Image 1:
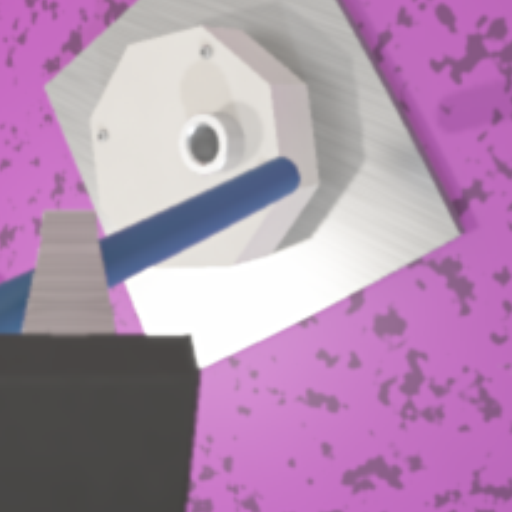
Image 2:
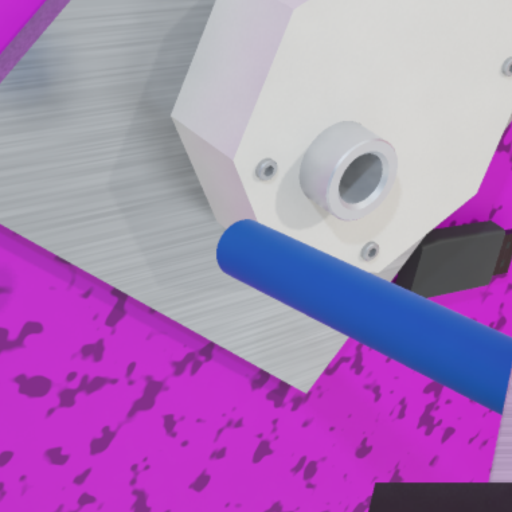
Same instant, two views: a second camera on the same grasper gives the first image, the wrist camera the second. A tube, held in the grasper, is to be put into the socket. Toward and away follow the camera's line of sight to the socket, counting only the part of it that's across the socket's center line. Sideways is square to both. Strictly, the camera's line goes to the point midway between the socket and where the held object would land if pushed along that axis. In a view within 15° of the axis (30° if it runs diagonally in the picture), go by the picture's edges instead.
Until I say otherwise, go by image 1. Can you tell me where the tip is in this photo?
(283, 175)

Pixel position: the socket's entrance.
(202, 144)

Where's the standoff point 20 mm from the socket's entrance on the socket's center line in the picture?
(161, 147)

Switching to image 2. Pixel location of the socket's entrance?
(364, 180)

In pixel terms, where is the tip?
(242, 248)

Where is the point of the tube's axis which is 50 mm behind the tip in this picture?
(411, 329)

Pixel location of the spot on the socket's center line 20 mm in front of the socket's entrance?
(425, 222)

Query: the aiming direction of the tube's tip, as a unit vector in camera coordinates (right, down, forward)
[-0.73, -0.22, 0.64]

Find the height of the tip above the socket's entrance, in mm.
6.6 mm

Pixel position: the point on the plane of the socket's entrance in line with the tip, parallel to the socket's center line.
(222, 232)

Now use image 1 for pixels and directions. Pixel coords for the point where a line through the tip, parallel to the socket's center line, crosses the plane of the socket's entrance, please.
(295, 173)

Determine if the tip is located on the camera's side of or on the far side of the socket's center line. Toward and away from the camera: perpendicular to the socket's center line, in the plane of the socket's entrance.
Camera's side

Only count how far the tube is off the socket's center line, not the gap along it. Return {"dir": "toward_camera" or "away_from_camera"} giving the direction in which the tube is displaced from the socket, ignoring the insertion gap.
{"dir": "toward_camera"}

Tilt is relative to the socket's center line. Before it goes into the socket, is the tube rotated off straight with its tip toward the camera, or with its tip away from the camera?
It's rotated with its tip toward the camera.

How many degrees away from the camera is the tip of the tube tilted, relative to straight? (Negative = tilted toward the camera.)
-4°

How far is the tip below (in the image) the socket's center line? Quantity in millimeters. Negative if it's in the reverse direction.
12.2

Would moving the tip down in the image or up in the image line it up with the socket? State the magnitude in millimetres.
Up, 12.2 mm
